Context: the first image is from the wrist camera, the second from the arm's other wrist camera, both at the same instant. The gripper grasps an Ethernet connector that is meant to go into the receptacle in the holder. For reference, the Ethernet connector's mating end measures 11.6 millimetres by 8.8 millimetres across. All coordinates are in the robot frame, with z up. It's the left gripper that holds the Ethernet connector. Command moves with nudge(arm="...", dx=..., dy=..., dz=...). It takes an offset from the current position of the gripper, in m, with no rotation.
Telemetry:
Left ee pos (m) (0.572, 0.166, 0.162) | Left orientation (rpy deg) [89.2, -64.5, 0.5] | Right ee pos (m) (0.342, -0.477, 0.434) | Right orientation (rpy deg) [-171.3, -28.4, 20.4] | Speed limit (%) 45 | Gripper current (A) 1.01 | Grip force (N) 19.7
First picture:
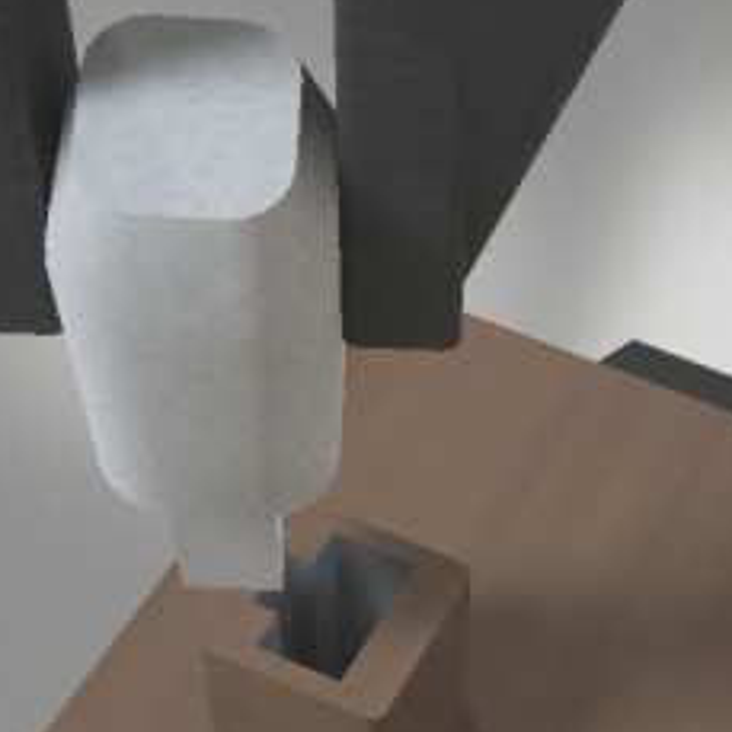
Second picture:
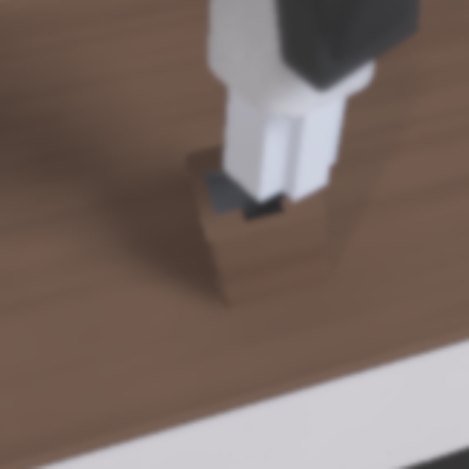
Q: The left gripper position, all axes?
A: (0.572, 0.166, 0.162)
